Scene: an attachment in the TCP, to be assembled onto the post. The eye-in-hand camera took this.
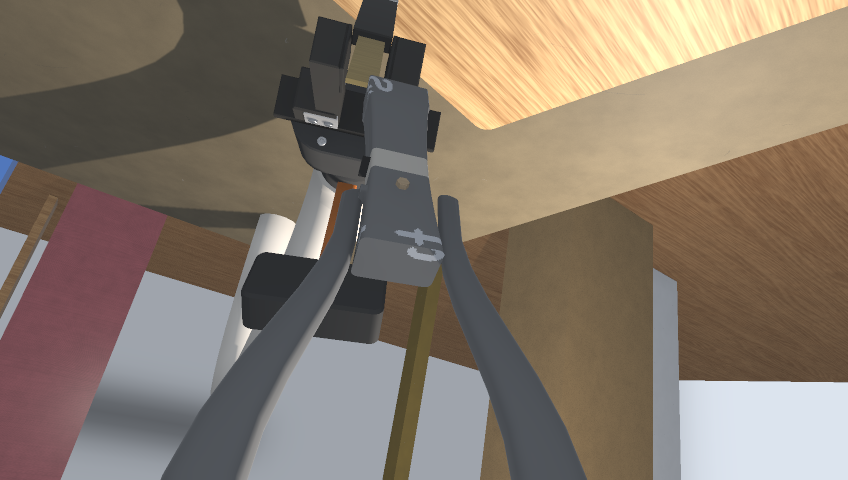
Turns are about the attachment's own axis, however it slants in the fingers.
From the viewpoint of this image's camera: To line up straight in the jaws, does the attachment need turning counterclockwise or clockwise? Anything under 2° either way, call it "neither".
Counterclockwise
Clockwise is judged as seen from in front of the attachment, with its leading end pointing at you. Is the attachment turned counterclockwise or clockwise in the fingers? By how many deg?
Counterclockwise, 12°
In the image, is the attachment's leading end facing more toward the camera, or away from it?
Away
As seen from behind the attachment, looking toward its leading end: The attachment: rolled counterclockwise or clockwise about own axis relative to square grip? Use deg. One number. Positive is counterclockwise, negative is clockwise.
-12
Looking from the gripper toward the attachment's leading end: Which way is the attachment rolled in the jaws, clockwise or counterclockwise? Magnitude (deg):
Clockwise, 12°
